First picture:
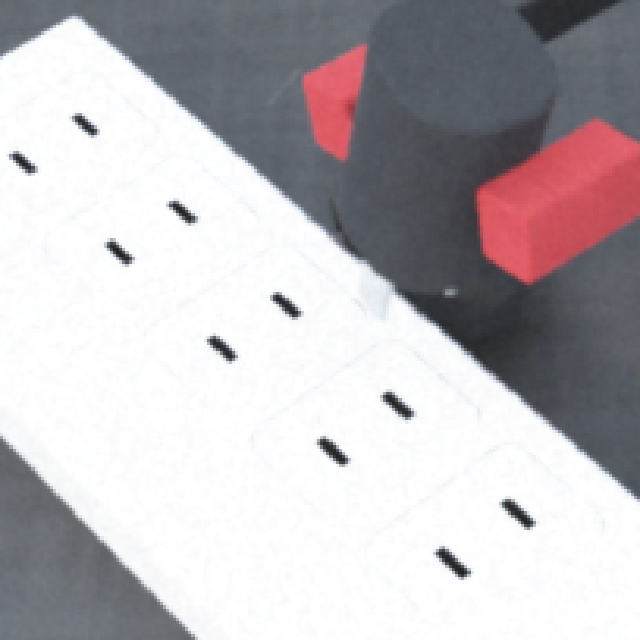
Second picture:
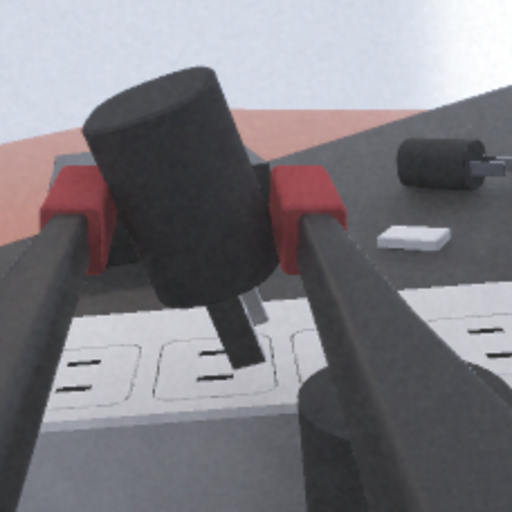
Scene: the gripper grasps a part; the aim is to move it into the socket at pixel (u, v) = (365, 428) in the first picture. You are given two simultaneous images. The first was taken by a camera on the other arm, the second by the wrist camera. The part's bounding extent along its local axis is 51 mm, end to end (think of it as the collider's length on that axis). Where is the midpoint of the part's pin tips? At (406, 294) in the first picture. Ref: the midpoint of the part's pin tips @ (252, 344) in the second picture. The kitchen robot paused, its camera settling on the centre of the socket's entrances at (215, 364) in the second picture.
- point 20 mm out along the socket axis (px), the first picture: (341, 342)
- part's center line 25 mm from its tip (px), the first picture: (432, 188)
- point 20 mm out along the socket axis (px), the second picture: (205, 272)
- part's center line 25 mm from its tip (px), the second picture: (204, 230)
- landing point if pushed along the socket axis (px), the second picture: (257, 398)
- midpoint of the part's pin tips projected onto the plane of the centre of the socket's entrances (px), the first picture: (417, 340)
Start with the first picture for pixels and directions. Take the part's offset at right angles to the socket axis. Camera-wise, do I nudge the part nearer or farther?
nearer
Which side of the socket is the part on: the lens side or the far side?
the far side
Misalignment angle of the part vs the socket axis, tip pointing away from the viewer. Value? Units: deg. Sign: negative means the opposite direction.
9.1
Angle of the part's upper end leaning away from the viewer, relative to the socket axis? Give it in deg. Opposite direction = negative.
-9.1
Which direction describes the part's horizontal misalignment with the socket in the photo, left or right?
Right
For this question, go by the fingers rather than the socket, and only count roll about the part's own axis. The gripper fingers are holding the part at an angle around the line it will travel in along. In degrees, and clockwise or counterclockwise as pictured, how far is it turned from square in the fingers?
7.0 degrees, clockwise
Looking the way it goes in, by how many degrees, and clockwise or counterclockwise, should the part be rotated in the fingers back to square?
It should be rotated 7.0° counterclockwise back to square.
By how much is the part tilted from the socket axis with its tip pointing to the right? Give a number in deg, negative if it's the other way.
-16.0
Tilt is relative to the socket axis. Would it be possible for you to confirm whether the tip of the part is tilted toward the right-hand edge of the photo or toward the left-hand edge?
It is tilted toward the left-hand edge.
